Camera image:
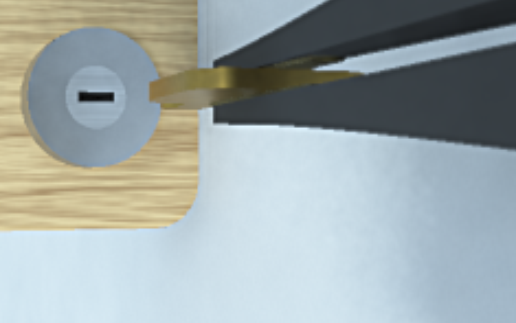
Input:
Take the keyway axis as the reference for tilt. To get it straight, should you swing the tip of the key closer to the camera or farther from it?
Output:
closer
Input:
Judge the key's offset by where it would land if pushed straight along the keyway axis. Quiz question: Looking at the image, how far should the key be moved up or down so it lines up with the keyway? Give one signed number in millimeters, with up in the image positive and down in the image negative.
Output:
+5.4 mm
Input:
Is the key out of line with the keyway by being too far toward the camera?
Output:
No
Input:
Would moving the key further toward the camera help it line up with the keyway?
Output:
Yes
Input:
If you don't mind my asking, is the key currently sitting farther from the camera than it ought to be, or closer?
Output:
farther
